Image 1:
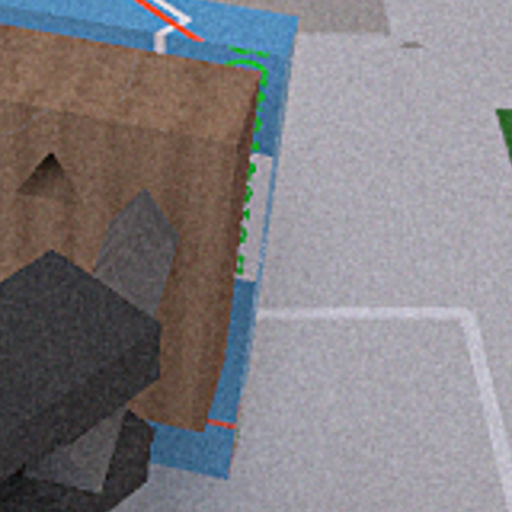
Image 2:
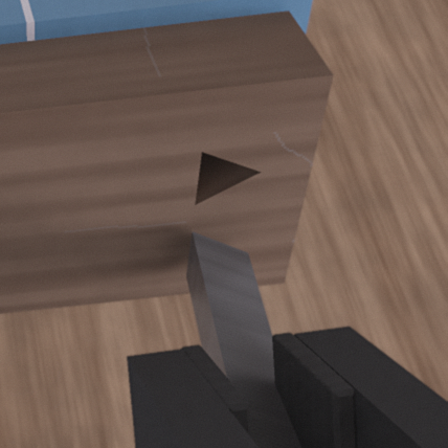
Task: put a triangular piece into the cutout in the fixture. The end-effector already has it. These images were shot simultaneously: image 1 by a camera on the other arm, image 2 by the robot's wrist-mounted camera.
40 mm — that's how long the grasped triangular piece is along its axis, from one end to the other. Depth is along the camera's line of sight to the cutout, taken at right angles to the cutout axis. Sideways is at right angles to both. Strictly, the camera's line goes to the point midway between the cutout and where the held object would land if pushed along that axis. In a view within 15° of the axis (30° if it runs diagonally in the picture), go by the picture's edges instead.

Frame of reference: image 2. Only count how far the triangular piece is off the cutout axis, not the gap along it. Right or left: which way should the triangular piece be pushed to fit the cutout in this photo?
It should be pushed to the right.
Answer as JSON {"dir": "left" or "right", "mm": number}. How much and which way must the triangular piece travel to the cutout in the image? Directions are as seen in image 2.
{"dir": "right", "mm": 5}
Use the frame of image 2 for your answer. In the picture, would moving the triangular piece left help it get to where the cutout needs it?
No
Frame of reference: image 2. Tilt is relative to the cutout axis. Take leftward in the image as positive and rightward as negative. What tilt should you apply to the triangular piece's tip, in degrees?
6°
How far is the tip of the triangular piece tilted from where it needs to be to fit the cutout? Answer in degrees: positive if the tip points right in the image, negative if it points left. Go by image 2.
+6°
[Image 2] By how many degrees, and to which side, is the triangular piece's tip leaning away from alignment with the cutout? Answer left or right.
6 degrees, right
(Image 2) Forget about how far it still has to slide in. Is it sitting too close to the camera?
No
